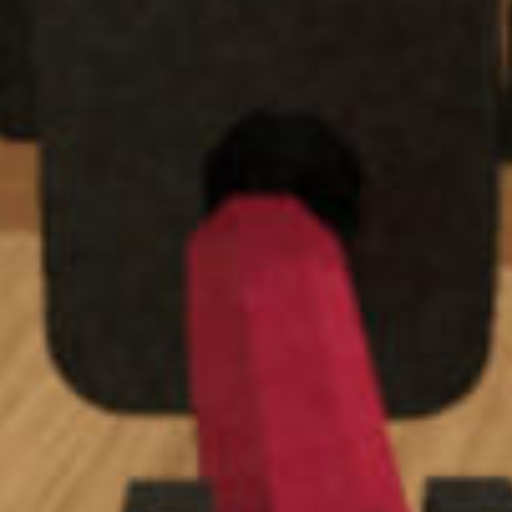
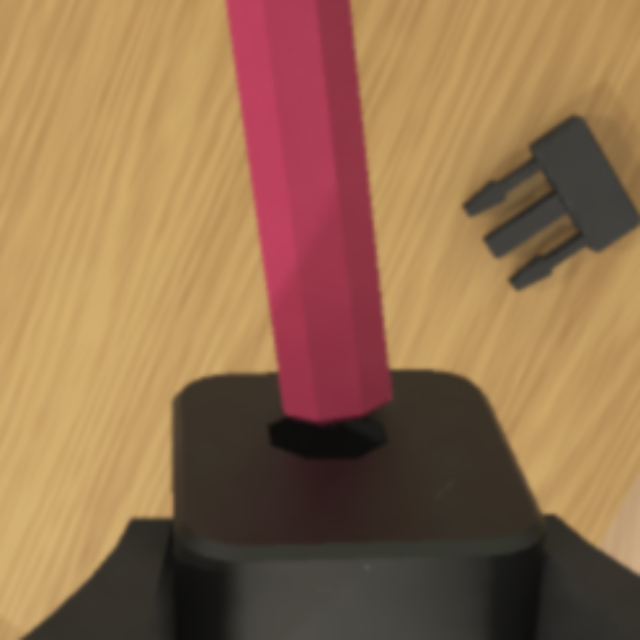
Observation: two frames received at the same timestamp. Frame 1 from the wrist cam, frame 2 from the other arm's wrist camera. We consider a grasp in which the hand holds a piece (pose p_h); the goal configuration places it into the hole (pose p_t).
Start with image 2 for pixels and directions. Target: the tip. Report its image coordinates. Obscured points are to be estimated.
[337, 404]
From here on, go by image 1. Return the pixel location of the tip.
[261, 269]
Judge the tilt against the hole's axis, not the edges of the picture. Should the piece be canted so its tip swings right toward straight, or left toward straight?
Right
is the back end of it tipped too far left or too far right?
right
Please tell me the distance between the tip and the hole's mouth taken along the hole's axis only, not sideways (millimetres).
0.9
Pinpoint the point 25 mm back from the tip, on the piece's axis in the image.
[276, 362]
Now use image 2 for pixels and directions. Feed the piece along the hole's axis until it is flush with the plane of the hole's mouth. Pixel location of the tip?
[337, 411]
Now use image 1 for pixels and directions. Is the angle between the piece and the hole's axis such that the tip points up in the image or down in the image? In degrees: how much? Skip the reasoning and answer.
2 degrees up
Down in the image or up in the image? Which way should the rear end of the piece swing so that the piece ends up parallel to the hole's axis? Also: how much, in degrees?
2 degrees up
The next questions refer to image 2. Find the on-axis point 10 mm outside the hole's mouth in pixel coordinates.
[329, 345]
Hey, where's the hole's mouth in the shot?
[327, 433]
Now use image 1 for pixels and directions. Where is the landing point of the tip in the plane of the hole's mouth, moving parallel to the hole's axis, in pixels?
[262, 267]
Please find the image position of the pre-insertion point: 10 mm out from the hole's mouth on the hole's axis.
[270, 220]
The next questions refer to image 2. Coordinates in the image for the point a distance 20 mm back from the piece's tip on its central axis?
[315, 226]
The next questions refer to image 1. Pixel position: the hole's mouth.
[282, 192]
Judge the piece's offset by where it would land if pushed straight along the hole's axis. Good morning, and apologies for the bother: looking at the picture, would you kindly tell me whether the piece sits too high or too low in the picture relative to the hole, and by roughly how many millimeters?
Too low, by 5.9 mm
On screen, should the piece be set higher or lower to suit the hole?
higher
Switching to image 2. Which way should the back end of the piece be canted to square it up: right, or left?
It should be canted right.
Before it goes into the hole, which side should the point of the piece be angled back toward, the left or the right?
It should be angled back toward the left.
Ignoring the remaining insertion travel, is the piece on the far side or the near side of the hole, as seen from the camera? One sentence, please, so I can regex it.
It is on the far side.
